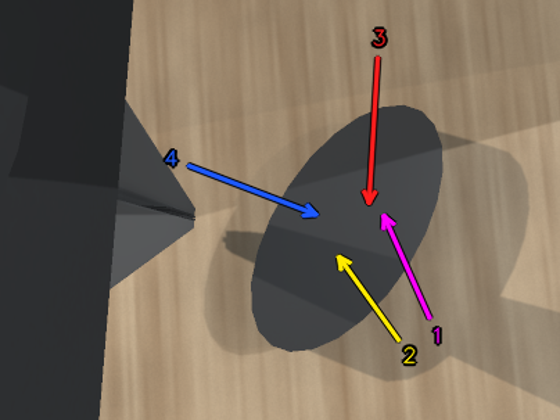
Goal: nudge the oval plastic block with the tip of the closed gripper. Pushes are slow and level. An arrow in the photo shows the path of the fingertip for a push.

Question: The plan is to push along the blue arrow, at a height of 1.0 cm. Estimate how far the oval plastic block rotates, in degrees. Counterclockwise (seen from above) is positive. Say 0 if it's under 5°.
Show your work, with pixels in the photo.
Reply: The push goes from [188, 165] to [315, 214].
In the photo, it goes mostly right.
The center of mass is at [344, 226].
The push's line passes through the center of mass.
Pushing right, through the center of mass, slides it with almost no turn.
Answer: 0
